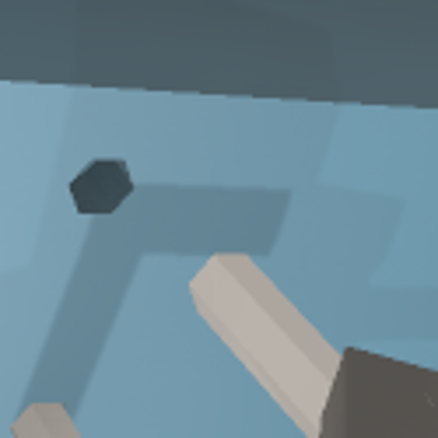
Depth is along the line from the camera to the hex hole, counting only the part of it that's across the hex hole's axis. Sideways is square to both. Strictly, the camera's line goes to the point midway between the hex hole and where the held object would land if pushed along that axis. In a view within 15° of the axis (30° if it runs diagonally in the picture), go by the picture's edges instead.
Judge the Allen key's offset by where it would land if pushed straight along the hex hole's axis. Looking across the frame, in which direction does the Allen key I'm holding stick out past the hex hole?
To the right.
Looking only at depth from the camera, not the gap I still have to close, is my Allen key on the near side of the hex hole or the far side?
It's on the near side.
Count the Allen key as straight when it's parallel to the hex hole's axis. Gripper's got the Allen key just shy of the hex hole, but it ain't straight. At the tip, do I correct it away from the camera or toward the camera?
Away
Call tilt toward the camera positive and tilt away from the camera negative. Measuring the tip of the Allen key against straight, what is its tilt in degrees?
+3°
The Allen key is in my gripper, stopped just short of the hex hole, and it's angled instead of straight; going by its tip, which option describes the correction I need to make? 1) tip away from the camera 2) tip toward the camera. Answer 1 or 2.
1
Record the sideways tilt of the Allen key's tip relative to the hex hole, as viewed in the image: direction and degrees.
Left, 5°
